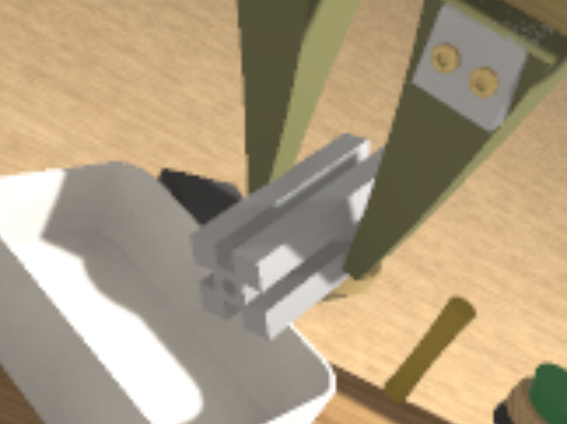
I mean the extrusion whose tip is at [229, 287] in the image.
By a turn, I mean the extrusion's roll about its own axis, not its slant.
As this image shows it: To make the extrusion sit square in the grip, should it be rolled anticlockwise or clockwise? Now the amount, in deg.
Clockwise, 22.0°

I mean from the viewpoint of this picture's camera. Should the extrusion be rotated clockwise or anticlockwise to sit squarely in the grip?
Clockwise

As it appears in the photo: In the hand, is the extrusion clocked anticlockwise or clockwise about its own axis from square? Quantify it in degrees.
Anticlockwise, 22.0°
